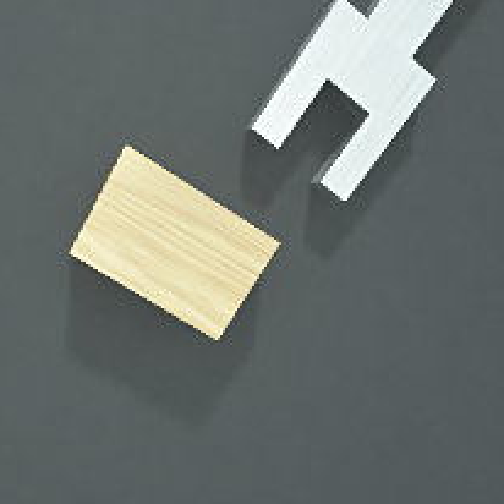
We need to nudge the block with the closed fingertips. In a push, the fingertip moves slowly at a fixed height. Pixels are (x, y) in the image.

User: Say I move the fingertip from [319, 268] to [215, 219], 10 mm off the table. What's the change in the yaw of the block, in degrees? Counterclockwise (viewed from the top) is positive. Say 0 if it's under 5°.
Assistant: 32
